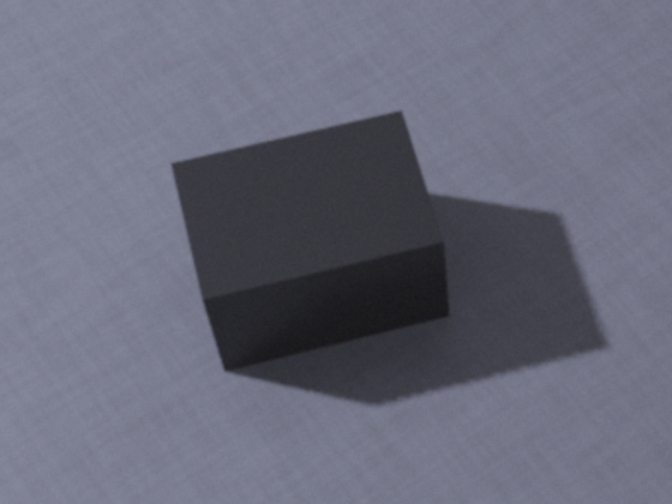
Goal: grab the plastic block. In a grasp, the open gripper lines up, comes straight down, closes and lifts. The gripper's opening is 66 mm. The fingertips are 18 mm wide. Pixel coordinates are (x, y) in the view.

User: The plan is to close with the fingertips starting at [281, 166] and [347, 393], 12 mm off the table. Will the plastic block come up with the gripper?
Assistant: Yes
